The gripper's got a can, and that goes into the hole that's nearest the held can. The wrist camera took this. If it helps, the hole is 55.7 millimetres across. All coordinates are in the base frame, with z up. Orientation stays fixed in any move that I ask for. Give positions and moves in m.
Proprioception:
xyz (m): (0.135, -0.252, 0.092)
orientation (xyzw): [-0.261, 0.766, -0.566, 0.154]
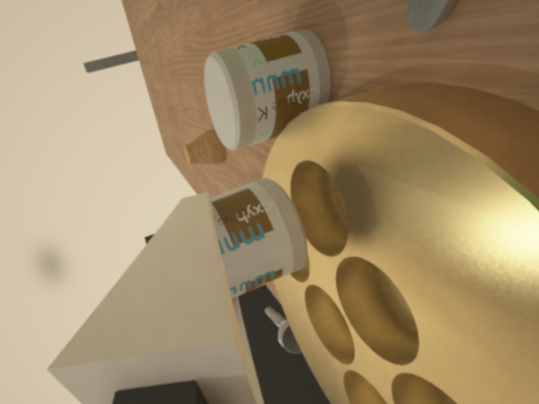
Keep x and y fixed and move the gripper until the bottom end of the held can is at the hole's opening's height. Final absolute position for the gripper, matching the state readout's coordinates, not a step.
(0.135, -0.252, 0.072)
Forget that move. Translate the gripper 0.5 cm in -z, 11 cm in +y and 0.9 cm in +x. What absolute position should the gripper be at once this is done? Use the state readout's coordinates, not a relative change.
(0.144, -0.142, 0.087)
